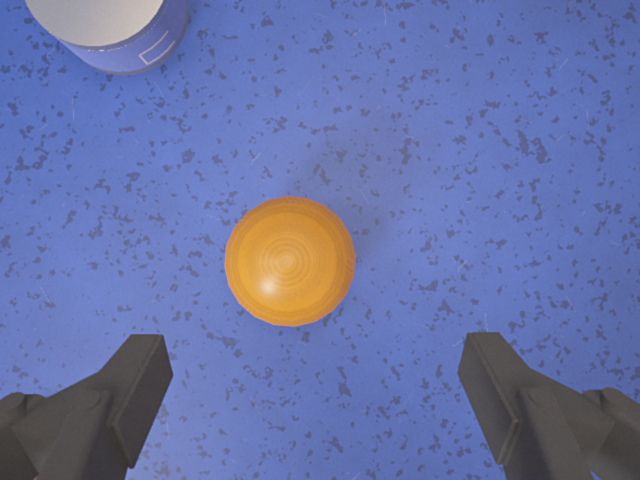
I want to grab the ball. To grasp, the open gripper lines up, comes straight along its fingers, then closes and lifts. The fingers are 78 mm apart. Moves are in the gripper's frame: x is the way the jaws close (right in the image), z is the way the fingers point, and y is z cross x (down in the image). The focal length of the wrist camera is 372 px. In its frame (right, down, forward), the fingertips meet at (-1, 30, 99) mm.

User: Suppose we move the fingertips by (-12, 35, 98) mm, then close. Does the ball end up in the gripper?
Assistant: Yes

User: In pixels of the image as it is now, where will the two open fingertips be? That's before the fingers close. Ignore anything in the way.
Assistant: (222, 269) and (365, 269)

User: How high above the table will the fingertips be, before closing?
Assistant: 43 mm

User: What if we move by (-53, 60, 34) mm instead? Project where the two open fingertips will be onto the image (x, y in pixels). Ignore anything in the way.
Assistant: (97, 402) and (283, 401)

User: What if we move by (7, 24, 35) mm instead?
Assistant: (232, 333) and (437, 331)

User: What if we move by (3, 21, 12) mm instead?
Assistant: (204, 375) and (445, 373)

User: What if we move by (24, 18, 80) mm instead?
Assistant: (285, 257) and (447, 257)

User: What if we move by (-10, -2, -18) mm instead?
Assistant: (93, 408) and (445, 405)
